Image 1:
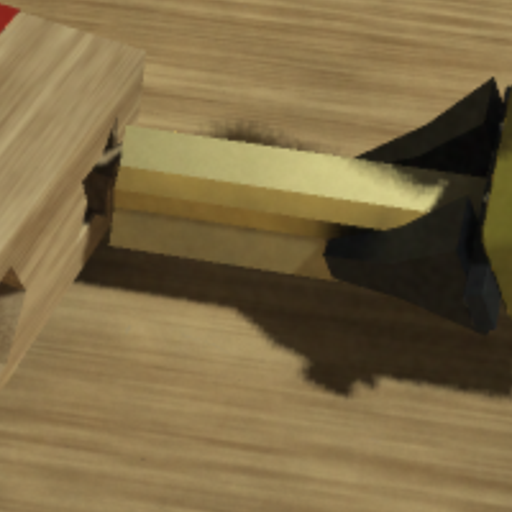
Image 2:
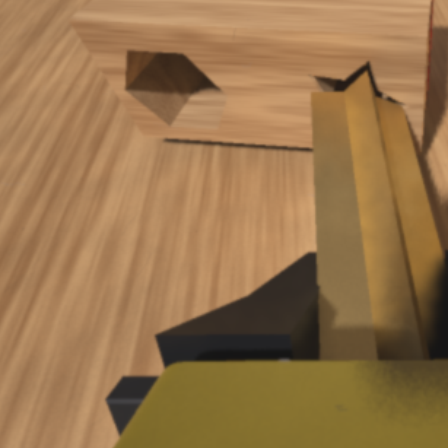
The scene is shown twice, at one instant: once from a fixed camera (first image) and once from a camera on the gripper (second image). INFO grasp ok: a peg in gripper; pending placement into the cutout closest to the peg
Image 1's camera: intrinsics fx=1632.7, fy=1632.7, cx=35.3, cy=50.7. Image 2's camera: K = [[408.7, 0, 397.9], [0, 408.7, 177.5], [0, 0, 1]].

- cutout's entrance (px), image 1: (103, 179)
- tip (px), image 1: (119, 183)
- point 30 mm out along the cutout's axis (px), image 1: (193, 210)
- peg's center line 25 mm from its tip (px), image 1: (199, 196)
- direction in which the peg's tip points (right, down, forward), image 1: [-0.98, -0.14, 0.12]
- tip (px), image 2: (354, 111)
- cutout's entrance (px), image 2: (356, 103)
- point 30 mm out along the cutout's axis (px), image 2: (342, 155)
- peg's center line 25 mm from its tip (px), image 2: (361, 155)
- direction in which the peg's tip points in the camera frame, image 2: [-0.16, -0.74, 0.65]
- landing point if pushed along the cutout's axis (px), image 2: (357, 103)
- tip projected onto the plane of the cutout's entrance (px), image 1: (103, 178)

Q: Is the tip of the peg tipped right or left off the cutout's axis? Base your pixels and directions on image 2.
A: left

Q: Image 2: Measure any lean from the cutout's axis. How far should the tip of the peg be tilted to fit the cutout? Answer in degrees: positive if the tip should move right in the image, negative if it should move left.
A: +14°

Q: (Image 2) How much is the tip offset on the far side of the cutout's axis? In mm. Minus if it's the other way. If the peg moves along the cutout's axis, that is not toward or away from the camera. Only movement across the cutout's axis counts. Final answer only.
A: -0.3

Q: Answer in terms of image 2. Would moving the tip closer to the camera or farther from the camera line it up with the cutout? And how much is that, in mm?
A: 0.3 mm farther

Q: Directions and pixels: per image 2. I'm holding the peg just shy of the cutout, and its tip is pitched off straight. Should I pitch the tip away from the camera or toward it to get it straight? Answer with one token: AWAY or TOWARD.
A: TOWARD

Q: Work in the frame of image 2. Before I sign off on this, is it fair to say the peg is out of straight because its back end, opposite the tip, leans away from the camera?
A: No

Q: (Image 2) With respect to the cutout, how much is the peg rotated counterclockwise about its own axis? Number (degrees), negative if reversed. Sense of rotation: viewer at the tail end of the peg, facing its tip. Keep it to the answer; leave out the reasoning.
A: 0

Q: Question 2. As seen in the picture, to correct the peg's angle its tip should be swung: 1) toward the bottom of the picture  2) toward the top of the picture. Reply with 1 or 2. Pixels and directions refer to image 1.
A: 2

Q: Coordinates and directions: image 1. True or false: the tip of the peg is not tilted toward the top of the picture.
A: True

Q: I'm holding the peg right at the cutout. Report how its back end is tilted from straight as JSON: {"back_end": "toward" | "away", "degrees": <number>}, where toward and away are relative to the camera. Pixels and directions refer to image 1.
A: {"back_end": "away", "degrees": 11}

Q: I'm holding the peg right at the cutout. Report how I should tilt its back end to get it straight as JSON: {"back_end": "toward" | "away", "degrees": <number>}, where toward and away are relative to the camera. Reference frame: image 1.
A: {"back_end": "toward", "degrees": 11}
